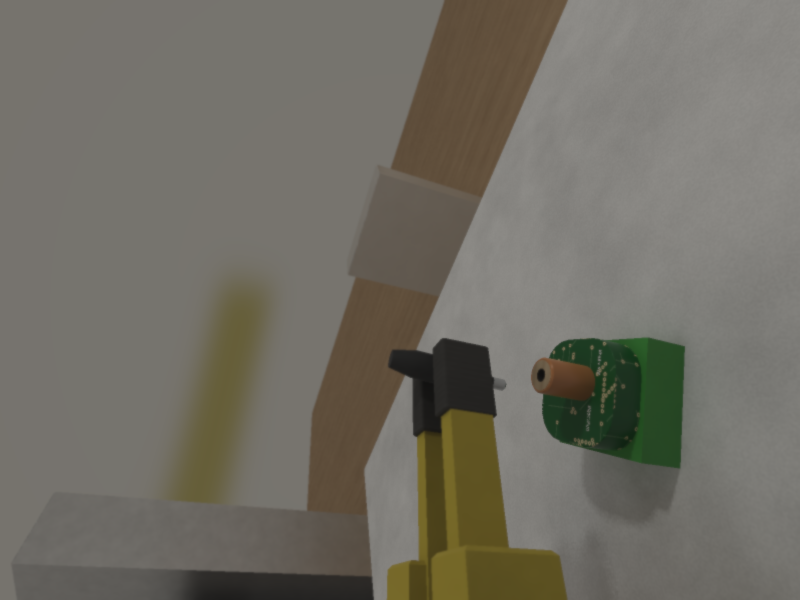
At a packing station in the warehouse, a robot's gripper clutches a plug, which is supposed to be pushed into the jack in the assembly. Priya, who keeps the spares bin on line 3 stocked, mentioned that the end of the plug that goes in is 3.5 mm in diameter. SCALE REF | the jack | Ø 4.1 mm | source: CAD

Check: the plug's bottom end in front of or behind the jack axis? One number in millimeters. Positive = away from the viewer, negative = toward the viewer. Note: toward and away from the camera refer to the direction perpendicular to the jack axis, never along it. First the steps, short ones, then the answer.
Tip at (504, 385), jack at (541, 375)
Gap along the axis ≈ 8.2 mm
Pushed straight in, it lands at (527, 389)
Its miss has a component of 11.5 px away from the viewer
Scale that way ≈ 1.97 px/mm
Offset = 11.5 / 1.97 = 5.8 mm
So: +5.8
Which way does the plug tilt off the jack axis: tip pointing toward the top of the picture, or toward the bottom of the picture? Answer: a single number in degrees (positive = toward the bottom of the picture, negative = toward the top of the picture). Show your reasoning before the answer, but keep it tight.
Tip at (504, 385)
30 mm back along its center line: (410, 363)
If it were straight, that would be at (412, 369)
The difference has a component of 5.2 px toward the top of the picture
At about 3.49 px/mm, that's 5.2 / 3.49 = 1.5 mm
Its rear end leans asin(1.5 / 30) = 3° that way, so its tip points toward the bottom of the picture
So: +3
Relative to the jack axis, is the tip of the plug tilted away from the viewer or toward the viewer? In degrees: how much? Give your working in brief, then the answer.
Tip at (504, 385)
30 mm back along its center line: (410, 363)
If it were straight, that would be at (412, 369)
The difference has a component of 4.1 px away from the viewer
At about 1.14 px/mm, that's 4.1 / 1.14 = 3.6 mm
Its rear end leans asin(3.6 / 30) = 7° that way, so its tip points toward the viewer
So: 7° toward
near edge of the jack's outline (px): (545, 375)
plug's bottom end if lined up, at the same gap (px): (517, 370)
